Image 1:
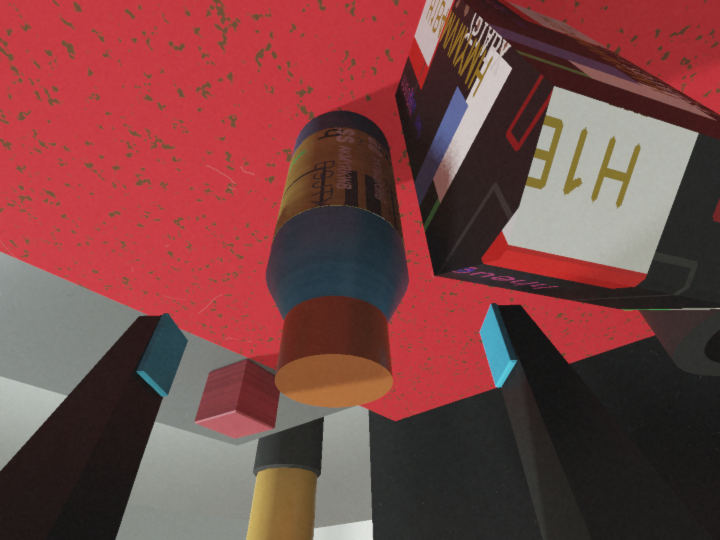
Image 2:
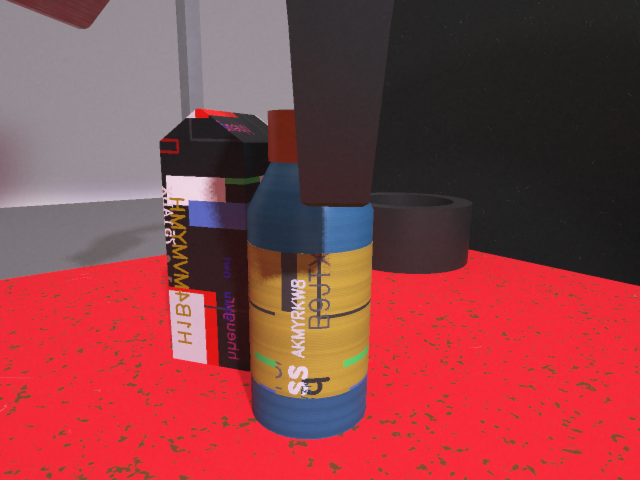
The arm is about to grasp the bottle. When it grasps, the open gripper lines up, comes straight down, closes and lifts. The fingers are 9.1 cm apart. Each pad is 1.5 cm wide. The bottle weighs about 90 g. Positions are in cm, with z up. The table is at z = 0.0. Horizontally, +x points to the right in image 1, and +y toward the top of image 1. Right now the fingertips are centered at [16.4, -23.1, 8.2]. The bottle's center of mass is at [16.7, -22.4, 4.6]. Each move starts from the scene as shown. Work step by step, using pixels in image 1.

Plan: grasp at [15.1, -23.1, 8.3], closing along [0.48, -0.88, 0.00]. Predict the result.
Open fingertips: [152, 221] and [358, 386]
Their height above the table: 8.3 cm
Way in: clear.
The fingers overlap it by 2.2 cm from their tips.
They meet a corner or a slope.
That's too steep for friction to hold.
Answer: It slips out as the fingers close.

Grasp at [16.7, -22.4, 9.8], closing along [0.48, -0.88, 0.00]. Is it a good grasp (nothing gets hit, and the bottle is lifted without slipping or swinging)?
Open fingertips: [200, 241] and [408, 416]
Their height above the table: 9.8 cm
Way in: clear.
The fingers overlap it by 0.7 cm from their tips.
Width at the pads: 2.7 cm
Once gripped, the pads press on it head-on.
Weight: about 90 g
Center of mass: [339, 226], 0.1 cm horizontally from the middle of where it's gripped
The pads can hold that.
Answer: Yes.

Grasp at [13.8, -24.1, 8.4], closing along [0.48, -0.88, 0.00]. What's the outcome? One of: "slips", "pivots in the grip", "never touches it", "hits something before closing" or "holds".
Open fingertips: [110, 257] and [325, 399]
Their height above the table: 8.4 cm
Way in: clear.
Between the pads: nothing. They close 1.1 cm to the side of it.
Answer: never touches it
